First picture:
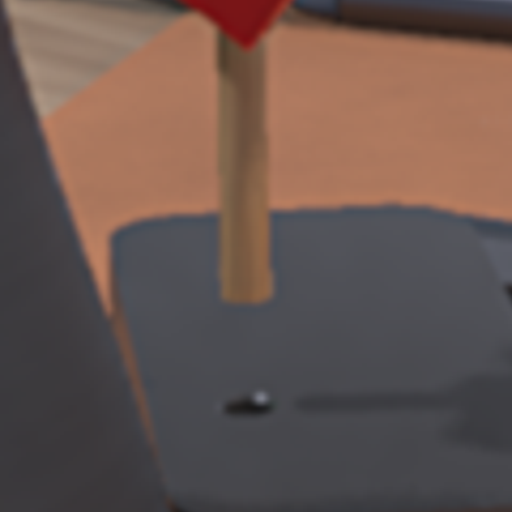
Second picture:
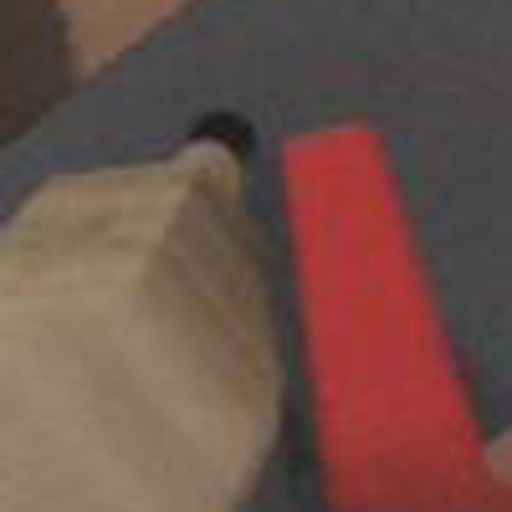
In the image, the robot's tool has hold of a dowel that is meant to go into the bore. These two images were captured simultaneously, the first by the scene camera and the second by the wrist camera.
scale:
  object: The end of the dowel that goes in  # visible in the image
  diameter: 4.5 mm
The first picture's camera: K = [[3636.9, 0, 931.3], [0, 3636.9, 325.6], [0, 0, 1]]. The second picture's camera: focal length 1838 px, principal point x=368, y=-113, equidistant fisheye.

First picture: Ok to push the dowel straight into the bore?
Yes. It's lined up and straight, so push it straight in.

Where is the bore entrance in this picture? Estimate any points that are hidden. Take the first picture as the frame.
x=247, y=405

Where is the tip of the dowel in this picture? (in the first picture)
x=245, y=295

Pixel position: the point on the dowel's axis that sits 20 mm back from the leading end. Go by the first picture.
x=241, y=86

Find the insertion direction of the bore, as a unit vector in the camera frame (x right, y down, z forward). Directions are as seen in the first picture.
[-0.05, 0.94, 0.35]

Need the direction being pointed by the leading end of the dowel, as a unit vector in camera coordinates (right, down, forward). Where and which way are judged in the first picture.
[-0.05, 0.94, 0.34]

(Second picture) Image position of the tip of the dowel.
x=206, y=176

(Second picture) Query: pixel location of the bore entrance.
x=221, y=145

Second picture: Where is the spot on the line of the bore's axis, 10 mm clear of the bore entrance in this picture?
x=207, y=173

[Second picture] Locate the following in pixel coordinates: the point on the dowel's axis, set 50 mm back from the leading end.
x=82, y=434

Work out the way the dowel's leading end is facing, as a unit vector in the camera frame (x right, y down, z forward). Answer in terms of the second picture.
[0.01, -0.04, 1.00]

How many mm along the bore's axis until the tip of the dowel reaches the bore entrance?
10.9 mm

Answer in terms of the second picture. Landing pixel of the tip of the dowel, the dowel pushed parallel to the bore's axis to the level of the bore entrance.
x=221, y=145

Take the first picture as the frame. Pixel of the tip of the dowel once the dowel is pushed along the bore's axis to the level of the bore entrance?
x=248, y=405
